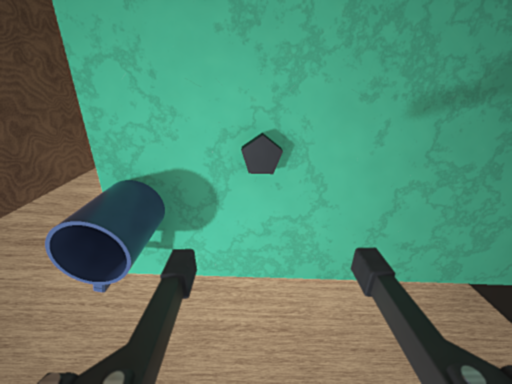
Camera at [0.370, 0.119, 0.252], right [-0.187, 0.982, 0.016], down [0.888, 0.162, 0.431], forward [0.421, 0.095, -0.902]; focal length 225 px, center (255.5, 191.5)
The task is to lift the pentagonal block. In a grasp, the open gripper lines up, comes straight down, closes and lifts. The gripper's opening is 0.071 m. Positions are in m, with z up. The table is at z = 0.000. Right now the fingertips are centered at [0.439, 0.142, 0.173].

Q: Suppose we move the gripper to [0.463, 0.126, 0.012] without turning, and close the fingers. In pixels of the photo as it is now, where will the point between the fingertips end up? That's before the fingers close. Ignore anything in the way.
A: [243, 174]

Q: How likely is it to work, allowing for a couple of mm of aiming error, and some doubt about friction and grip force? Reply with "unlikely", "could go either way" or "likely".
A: unlikely
